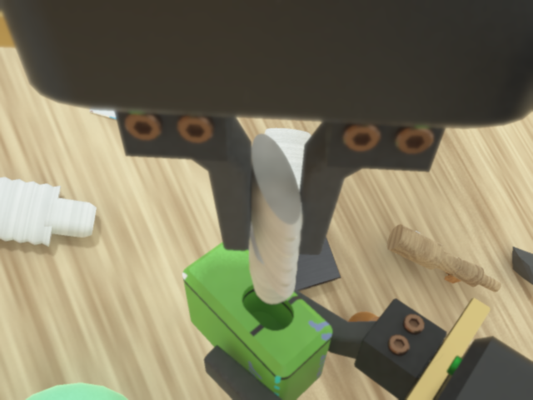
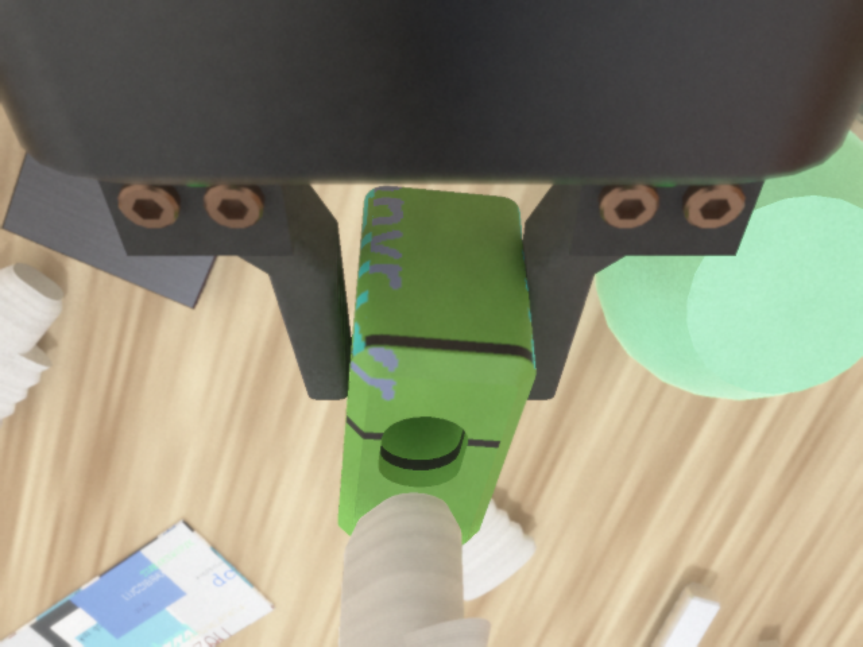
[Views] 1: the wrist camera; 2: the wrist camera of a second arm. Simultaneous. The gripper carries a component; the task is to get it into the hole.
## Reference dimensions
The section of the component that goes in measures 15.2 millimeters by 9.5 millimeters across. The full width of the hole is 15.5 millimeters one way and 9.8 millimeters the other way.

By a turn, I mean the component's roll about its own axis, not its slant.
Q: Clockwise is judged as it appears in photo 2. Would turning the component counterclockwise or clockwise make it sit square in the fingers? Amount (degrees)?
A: 17° clockwise

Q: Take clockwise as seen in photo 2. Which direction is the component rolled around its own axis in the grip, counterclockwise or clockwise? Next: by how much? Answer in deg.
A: 17° counterclockwise

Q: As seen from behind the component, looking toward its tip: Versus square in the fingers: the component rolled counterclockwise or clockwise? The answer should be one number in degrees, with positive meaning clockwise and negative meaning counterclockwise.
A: -17
